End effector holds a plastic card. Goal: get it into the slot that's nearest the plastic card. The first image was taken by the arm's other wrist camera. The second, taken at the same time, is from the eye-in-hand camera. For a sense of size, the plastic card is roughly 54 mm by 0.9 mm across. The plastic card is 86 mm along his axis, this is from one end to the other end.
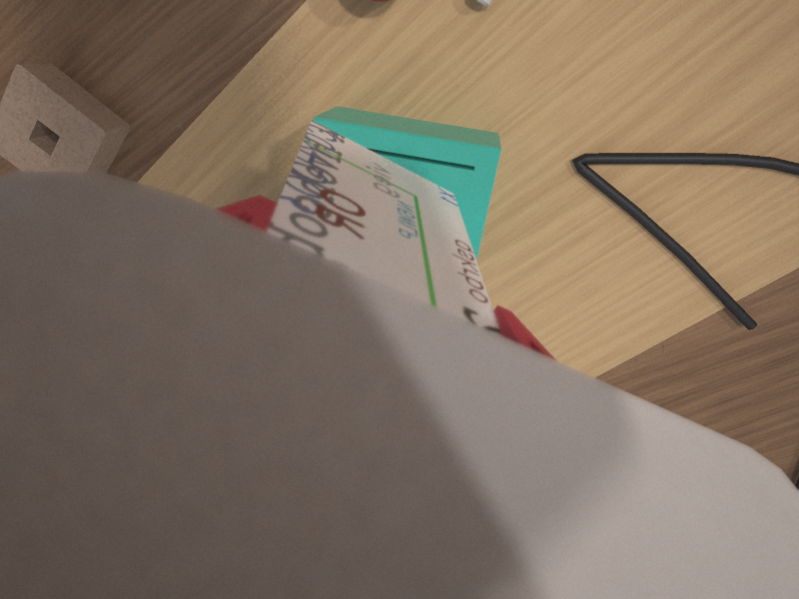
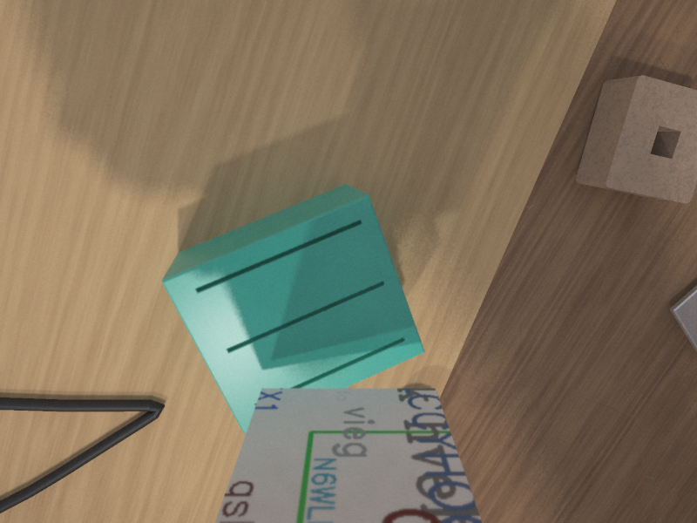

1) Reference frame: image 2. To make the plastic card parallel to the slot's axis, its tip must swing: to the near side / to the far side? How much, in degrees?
4° to the near side

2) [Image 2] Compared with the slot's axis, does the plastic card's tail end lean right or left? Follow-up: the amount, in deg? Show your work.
Tip at (348, 389)
50 mm back along its center line: (348, 511)
If it were straight, that would be at (396, 510)
The difference has a component of 45.2 px left
At about 4.8 px/mm, that's 45.2 / 4.8 = 9.4 mm
Its tail end leans asin(9.4 / 50) = 11° that way, so its tip points right
Final answer: 11° left

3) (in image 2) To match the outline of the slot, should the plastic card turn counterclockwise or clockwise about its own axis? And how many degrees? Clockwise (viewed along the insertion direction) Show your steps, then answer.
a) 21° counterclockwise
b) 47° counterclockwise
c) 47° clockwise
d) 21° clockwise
Across its tip, its midline runs from (266, 389) to (430, 389)
Matched to the slot, that would run from (273, 414) to (426, 362)
So it's rolled about 21° clockwise
Final answer: a

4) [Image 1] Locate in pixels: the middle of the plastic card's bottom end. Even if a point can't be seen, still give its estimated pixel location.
(385, 159)

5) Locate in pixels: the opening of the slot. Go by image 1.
(399, 155)

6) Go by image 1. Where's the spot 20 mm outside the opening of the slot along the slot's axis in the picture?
(390, 167)

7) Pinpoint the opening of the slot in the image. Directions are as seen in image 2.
(331, 371)

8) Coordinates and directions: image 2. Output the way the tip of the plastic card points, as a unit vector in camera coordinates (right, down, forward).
[0.00, -0.25, 0.97]

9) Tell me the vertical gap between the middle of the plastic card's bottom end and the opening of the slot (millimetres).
12.7

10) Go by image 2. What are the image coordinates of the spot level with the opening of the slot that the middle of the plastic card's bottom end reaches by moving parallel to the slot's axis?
(340, 369)

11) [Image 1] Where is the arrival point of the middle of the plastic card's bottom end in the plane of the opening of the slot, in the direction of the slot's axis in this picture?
(390, 152)

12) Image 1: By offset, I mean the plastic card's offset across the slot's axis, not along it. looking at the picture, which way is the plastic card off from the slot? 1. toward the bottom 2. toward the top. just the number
2

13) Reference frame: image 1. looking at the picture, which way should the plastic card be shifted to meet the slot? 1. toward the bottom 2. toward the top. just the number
1
